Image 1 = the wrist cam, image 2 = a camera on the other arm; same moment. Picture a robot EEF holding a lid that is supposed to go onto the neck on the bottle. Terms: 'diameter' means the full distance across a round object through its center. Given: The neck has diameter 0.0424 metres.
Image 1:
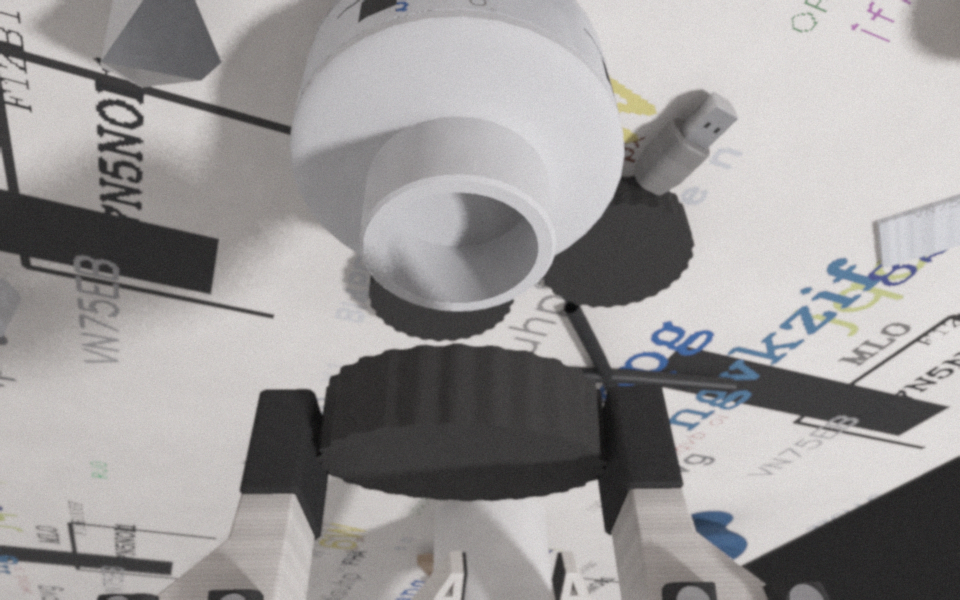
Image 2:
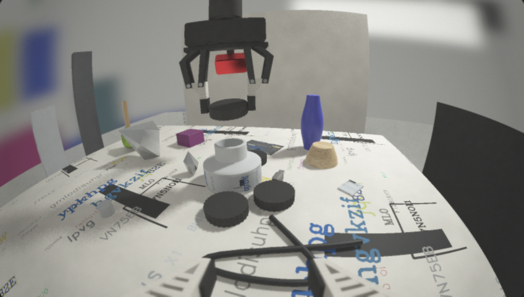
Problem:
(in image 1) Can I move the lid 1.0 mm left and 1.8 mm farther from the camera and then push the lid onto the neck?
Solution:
No. Swing the lid's back end 2° right and 11° closer to the camera, pivoting on its leading end. Then make that move, and push it straight on.
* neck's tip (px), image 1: (458, 252)
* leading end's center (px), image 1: (464, 400)
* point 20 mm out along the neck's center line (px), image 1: (458, 326)
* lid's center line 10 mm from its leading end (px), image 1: (462, 456)
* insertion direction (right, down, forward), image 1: [-0.02, -0.77, 0.64]
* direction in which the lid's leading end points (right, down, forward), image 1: [0.02, -0.87, 0.48]
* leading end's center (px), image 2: (228, 113)
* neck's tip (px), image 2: (230, 142)
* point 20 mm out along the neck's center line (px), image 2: (229, 127)
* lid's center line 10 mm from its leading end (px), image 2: (228, 105)
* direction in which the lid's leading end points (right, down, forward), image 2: [0.04, 0.85, 0.52]
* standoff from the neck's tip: 37.9 mm
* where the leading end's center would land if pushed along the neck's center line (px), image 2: (231, 142)
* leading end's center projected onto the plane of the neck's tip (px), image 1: (462, 247)
